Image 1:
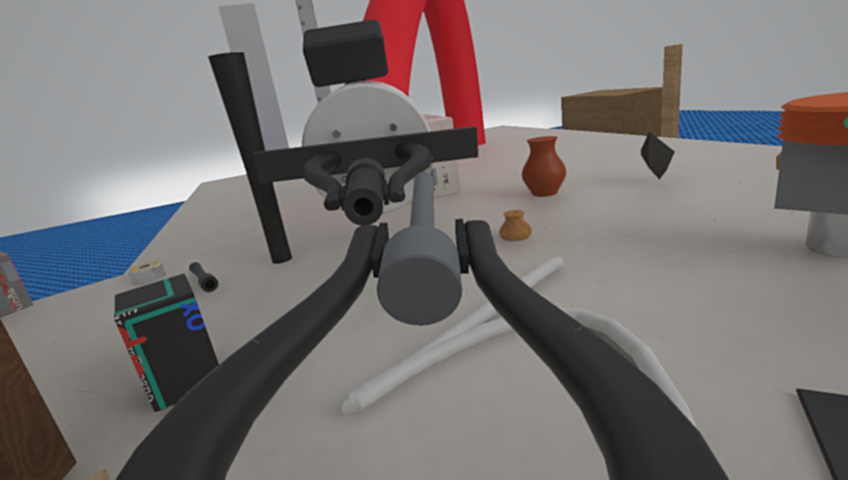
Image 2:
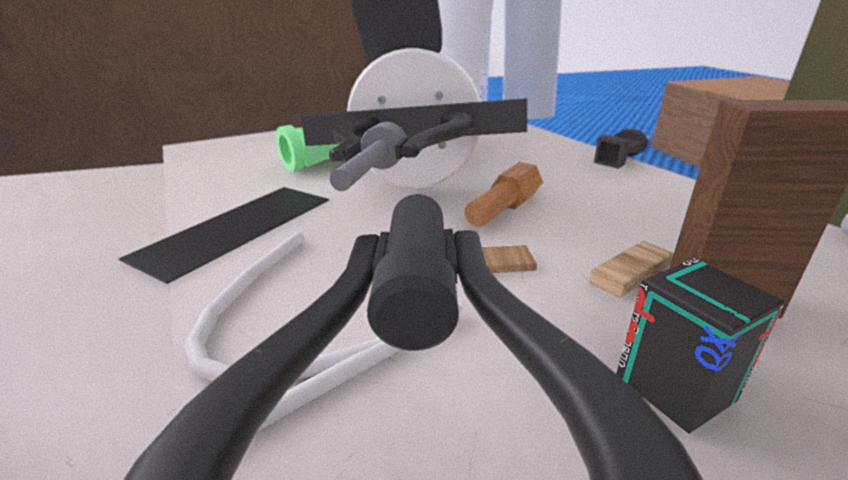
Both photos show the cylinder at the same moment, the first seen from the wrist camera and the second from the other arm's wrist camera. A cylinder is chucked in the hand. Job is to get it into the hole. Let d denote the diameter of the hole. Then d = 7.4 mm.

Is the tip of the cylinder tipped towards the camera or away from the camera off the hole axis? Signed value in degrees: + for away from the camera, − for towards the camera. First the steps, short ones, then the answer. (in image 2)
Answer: Tip at (340, 180)
50 mm back along its center line: (378, 150)
If it were straight, that would be at (362, 141)
The difference has a component of 3.4 px away from the camera
At about 2.4 px/mm, that's 3.4 / 2.4 = 1.4 mm
Its tail end leans asin(1.4 / 50) = 2° that way, so its tip points towards the camera
Final answer: -2
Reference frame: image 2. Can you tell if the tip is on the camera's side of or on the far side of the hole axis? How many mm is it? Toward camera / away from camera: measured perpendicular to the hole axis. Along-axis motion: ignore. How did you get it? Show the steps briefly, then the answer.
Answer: Image 2: tip at (340, 180), hole at (417, 218)
Image 1: tip at (423, 181), hole at (363, 207)
Let g be the gap along the axis, d the offset away from image 2's camera, and s the offset to the right in image 2
s ≈ -25.0 mm
In image 2 it looks 10.3 mm out along the axis: 0.39 g - 0.89 d - 0.23 s = 10.3
In image 1 it looks -11.2 mm out along the axis: 0.31 g + 0.79 d + 0.53 s = -11.2
Solving: g = 9.3 mm, d = -1.0 mm
Final answer: camera's side, 1.0 mm
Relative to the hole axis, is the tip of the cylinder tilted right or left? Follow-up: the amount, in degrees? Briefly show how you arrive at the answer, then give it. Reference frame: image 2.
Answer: Tip at (340, 180)
50 mm back along its center line: (378, 150)
If it were straight, that would be at (362, 141)
The difference has a component of 17.3 px right
At about 2.49 px/mm, that's 17.3 / 2.49 = 6.9 mm
Its tail end leans asin(6.9 / 50) = 8° that way, so its tip points left
Final answer: left, 8°
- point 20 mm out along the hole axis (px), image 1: (361, 225)
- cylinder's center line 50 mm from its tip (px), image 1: (421, 248)
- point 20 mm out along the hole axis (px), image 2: (418, 194)
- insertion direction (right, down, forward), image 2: [-0.01, 0.44, -0.90]
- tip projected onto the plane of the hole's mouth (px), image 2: (334, 190)
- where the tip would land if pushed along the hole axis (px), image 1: (421, 175)
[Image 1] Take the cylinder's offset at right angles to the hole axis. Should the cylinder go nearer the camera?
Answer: No
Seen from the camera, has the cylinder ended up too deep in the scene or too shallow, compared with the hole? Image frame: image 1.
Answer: Too shallow
